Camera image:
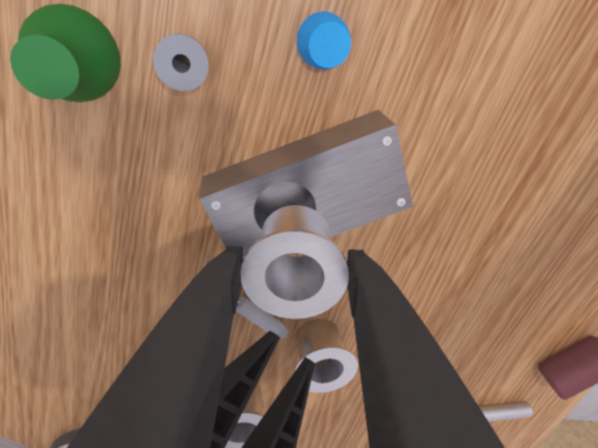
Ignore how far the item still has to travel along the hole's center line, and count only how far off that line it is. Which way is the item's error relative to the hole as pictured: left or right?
Right

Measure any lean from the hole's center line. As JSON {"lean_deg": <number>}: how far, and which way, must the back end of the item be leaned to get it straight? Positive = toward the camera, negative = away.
{"lean_deg": -3}

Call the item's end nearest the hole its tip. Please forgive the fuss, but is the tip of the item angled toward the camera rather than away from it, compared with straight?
No

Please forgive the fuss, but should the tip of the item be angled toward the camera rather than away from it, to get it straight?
Yes

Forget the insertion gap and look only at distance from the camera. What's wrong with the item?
Too far from the camera.

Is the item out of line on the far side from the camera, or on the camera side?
On the far side from the camera, 0.9 mm.

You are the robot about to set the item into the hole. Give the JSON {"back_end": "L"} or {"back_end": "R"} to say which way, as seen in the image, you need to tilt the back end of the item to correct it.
{"back_end": "R"}

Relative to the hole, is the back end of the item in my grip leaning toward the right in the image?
No

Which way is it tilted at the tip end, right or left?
right
